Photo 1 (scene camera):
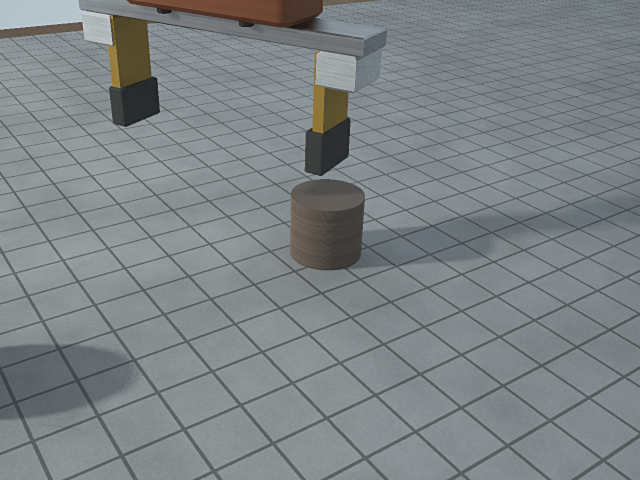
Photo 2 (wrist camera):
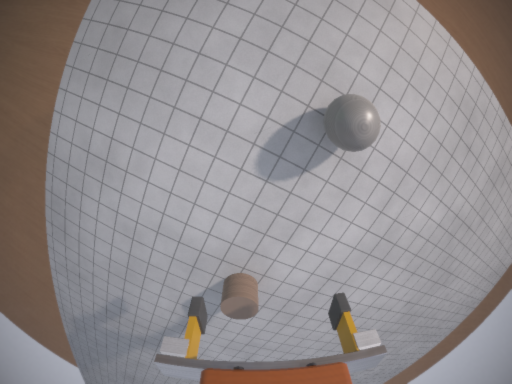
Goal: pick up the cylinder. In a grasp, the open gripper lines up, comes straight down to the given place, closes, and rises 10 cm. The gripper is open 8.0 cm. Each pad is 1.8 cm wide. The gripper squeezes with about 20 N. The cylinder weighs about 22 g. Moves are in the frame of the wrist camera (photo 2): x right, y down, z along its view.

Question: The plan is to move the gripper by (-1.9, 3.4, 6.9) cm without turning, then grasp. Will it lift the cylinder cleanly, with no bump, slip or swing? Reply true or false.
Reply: true
